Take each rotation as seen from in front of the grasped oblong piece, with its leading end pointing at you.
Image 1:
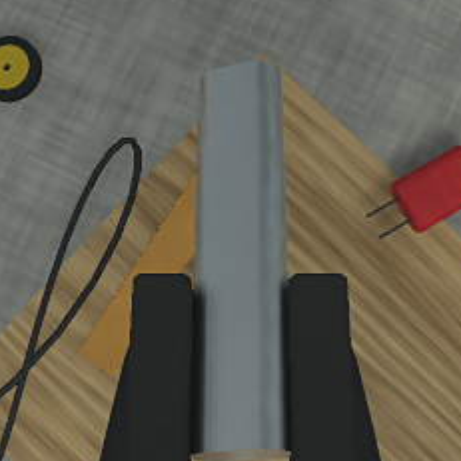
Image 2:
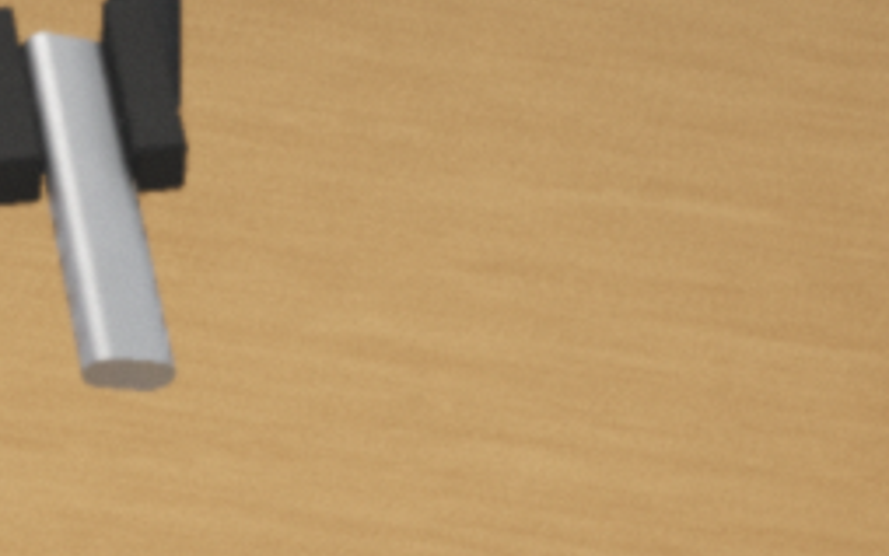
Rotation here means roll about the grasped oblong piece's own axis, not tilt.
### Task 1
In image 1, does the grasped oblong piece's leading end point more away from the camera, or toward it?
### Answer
Away
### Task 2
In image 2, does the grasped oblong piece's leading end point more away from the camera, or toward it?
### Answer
Toward
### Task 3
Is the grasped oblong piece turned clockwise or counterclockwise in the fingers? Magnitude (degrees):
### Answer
Clockwise, 18.3 deg
